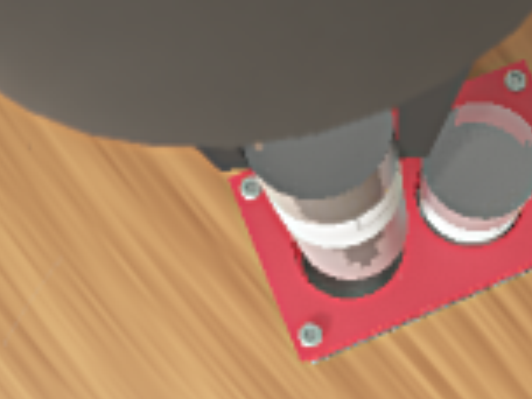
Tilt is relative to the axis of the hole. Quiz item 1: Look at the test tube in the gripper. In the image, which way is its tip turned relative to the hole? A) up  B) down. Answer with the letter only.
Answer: B

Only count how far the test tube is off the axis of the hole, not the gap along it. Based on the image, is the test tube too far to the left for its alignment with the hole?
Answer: No

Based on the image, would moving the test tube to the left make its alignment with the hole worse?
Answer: No

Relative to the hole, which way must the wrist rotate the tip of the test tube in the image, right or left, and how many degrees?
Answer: Left, 3 degrees

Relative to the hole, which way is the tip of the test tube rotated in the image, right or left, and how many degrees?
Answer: Right, 3 degrees

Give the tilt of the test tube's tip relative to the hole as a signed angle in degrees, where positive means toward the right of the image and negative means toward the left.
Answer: +3°

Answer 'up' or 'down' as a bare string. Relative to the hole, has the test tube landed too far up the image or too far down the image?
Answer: up
